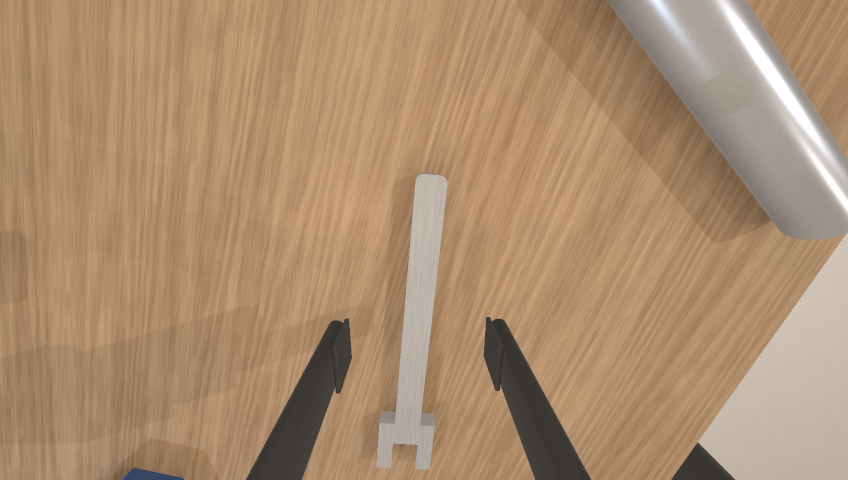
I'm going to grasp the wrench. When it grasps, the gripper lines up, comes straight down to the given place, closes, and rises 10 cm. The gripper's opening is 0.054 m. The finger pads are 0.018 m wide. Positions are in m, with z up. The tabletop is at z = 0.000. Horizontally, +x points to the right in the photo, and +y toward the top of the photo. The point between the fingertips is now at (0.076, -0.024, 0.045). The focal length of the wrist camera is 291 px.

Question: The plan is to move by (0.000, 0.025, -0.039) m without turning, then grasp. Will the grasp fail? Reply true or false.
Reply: false

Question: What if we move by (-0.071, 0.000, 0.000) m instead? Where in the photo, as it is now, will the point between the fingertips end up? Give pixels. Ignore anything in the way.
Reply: (238, 339)

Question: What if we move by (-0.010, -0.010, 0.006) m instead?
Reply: (392, 368)

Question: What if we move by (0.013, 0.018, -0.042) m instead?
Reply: (442, 259)
